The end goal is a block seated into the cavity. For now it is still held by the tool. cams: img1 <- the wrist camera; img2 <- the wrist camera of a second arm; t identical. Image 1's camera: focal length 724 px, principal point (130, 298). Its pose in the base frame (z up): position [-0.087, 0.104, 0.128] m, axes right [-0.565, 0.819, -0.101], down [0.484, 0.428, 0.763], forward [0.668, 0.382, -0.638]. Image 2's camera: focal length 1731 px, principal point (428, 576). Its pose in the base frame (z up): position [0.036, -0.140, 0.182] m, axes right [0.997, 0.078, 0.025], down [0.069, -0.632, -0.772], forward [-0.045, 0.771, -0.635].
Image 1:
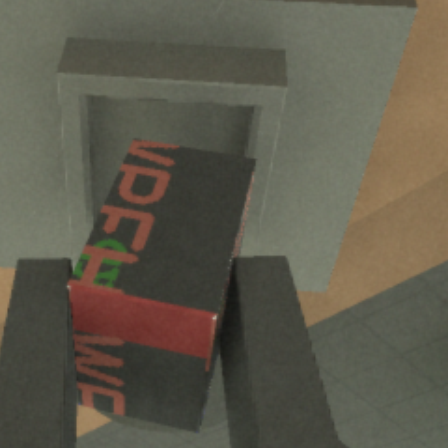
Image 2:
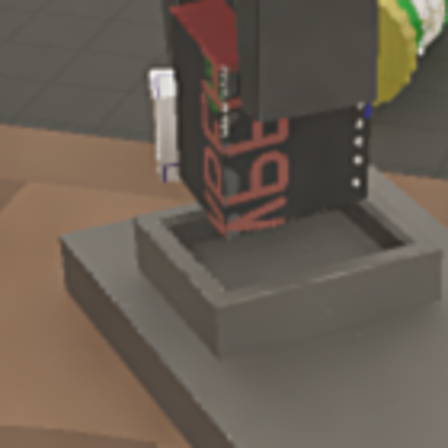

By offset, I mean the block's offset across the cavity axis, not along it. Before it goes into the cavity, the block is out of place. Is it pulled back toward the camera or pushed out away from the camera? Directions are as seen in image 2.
Pushed out
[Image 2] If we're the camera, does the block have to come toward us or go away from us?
toward us
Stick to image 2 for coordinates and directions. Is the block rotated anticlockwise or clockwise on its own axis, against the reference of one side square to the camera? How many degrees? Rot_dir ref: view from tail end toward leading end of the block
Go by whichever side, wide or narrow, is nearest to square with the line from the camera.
Anticlockwise, 26.2°
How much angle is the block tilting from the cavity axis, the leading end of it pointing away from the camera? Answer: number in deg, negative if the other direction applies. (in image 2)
9.5
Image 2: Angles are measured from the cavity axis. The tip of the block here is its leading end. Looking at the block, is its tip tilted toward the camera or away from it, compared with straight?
away
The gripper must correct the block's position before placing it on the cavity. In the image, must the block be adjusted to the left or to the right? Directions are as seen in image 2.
To the right
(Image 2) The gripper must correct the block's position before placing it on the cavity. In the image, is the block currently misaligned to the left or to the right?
To the left
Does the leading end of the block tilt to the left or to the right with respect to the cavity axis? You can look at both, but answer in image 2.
Left
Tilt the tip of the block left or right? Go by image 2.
Right
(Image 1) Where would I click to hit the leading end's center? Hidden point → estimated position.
(188, 213)
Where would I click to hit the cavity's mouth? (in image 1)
(165, 188)
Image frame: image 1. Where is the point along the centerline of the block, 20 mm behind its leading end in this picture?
(163, 291)
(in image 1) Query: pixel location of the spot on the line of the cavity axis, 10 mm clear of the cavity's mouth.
(161, 226)
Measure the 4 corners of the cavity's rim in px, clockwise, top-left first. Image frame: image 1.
(85, 100), (254, 110), (230, 261), (93, 251)
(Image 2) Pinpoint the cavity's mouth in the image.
(286, 231)
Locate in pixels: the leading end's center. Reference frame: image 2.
(272, 189)
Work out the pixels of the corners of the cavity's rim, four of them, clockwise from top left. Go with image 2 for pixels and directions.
(165, 220), (338, 180), (408, 241), (228, 288)
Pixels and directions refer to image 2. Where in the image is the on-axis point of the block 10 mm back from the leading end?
(272, 144)
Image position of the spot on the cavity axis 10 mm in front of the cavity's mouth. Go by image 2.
(284, 182)
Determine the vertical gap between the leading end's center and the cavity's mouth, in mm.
6.6 mm
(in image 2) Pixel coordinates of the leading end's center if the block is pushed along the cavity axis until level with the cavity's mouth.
(273, 220)
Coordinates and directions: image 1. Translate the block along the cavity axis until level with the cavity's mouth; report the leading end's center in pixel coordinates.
(190, 189)
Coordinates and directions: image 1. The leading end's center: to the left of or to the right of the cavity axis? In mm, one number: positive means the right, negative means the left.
4.7
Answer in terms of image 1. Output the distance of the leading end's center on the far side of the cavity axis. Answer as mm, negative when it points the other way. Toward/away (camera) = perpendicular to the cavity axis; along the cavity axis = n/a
-0.4
